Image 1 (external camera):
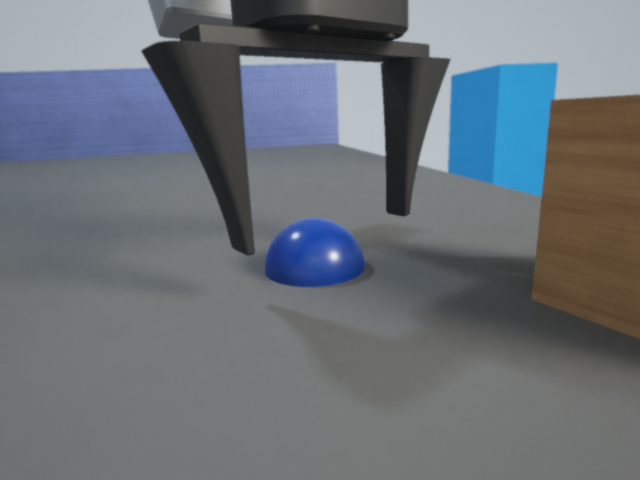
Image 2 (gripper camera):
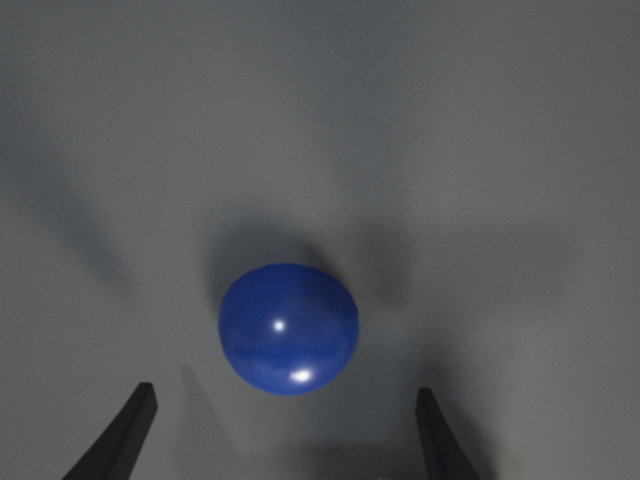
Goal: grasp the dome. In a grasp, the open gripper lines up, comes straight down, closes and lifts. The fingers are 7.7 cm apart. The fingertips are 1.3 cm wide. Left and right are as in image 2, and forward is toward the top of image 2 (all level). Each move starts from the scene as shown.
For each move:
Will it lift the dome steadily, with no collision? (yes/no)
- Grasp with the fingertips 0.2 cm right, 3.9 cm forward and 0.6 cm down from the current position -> no
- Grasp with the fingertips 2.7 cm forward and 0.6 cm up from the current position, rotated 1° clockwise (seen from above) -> no
